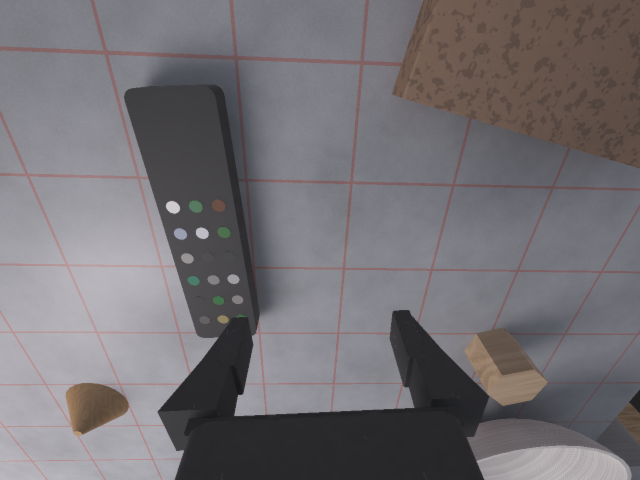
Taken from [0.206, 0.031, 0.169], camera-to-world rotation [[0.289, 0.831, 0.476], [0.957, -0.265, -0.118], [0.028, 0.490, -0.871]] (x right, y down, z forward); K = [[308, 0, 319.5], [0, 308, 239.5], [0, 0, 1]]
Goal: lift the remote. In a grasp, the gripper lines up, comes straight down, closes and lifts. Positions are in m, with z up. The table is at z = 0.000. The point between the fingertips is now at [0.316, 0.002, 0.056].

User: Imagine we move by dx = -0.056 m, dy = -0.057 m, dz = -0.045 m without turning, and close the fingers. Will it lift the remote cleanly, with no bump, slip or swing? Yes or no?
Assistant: Yes

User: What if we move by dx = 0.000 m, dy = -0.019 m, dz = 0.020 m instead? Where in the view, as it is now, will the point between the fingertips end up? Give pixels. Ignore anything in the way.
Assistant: [282, 370]

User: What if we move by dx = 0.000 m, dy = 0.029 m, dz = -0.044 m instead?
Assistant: [364, 264]

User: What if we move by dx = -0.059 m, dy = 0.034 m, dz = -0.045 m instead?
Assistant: [348, 172]

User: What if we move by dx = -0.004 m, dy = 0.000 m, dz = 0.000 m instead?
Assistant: [318, 323]

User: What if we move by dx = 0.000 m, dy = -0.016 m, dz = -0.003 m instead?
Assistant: [291, 331]

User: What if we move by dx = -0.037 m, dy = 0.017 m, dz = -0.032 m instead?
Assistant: [330, 227]

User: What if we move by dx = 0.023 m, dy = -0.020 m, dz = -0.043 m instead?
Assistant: [299, 311]

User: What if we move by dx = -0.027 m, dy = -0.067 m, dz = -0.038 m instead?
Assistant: [198, 275]
